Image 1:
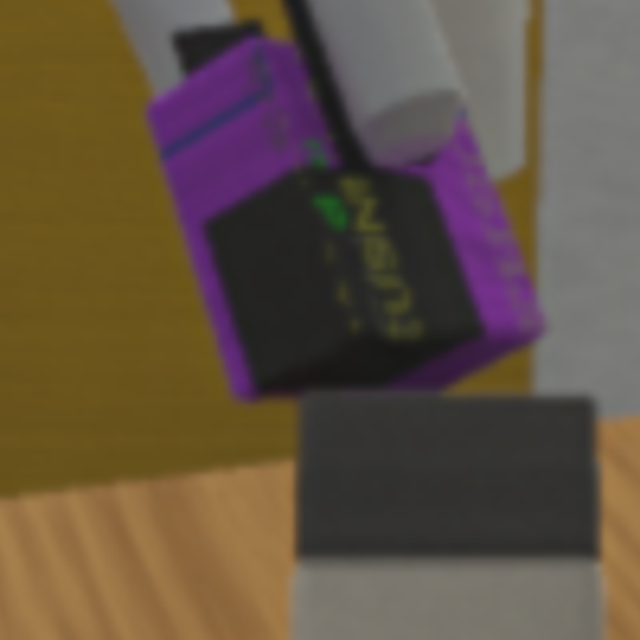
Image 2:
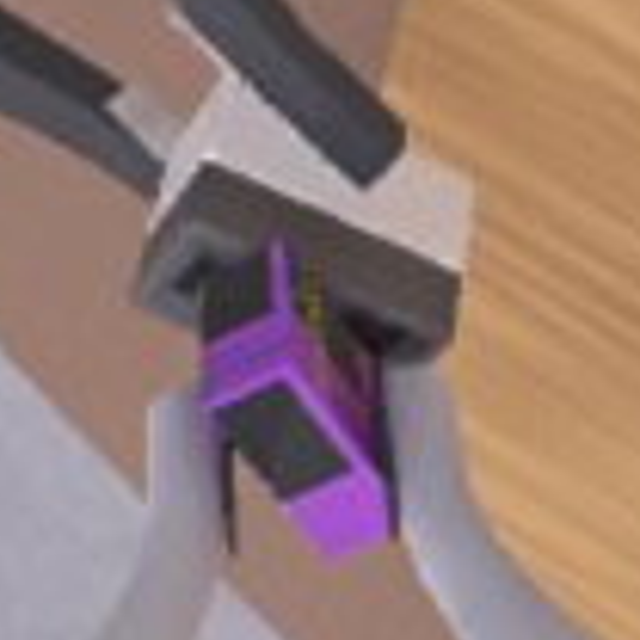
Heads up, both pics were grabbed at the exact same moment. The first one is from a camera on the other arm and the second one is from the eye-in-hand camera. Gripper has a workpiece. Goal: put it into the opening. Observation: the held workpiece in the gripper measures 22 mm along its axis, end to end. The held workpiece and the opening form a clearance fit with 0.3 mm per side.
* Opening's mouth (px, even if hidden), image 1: [448, 423]
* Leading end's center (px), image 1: [402, 368]
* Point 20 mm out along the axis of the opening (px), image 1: [448, 130]
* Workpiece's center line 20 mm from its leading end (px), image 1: [310, 104]
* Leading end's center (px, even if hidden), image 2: [299, 337]
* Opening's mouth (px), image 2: [288, 323]
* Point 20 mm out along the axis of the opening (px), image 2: [256, 472]
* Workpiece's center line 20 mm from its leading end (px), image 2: [310, 458]
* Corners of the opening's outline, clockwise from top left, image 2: [204, 253], [412, 343], [366, 388], [166, 302]
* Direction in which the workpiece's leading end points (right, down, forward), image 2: [-0.07, -0.55, 0.83]
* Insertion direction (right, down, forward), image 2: [0.16, -0.76, 0.63]
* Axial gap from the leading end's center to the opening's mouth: 3.7 mm
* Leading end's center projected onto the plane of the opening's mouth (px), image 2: [304, 311]
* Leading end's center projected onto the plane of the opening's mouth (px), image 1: [401, 424]
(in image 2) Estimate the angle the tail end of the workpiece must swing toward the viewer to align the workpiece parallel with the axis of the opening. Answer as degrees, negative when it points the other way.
-18
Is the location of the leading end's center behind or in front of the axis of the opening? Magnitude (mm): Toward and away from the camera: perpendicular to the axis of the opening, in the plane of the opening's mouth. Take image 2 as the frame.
In front, 2.9 mm
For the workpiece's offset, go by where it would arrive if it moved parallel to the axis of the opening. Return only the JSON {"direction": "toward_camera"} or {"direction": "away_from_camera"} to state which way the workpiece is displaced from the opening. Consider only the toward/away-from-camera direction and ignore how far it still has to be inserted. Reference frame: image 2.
{"direction": "toward_camera"}
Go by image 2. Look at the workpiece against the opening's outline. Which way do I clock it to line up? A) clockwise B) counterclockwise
B
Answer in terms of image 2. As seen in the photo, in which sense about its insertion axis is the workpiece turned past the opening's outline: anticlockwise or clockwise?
clockwise
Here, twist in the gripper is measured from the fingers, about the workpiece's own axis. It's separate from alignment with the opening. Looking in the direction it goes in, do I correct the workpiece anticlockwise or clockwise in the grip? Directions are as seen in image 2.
clockwise
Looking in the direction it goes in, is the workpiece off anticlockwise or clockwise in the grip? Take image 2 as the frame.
anticlockwise
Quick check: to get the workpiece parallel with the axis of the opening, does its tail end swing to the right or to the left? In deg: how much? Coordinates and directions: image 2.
Left, 10 deg
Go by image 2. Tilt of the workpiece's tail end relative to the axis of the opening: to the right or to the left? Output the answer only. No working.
Right
